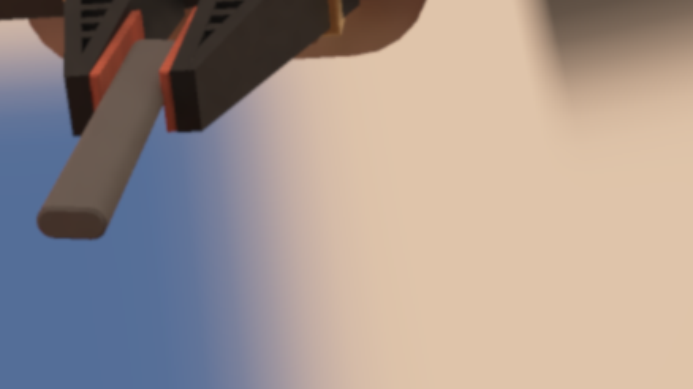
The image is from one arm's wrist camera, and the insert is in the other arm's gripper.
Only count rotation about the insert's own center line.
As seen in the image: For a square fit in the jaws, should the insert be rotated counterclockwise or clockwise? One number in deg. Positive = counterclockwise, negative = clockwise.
5
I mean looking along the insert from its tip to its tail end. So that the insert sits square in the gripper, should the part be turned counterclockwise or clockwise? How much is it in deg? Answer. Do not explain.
Counterclockwise, 5°
